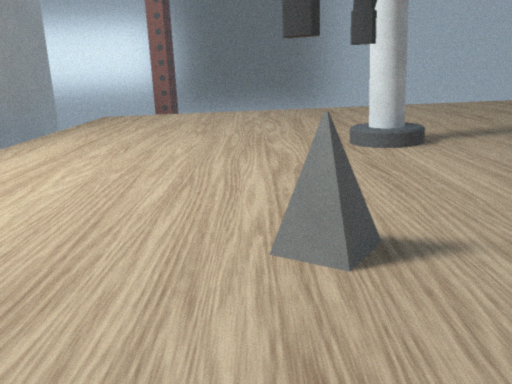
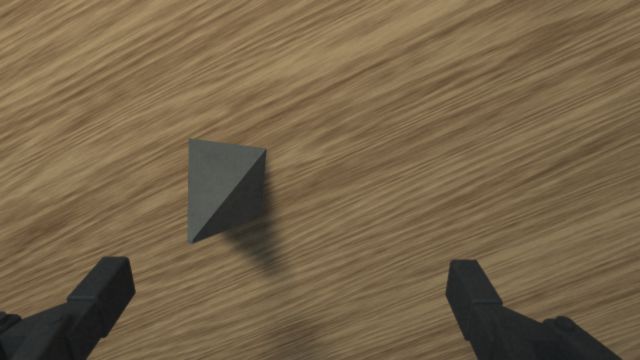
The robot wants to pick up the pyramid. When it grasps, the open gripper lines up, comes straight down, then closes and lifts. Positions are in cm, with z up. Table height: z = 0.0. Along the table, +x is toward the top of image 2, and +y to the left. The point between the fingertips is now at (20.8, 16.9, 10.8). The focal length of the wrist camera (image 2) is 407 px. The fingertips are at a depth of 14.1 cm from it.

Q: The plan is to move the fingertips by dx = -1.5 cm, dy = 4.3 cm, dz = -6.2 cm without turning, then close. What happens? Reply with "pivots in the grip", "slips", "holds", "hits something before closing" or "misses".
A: holds
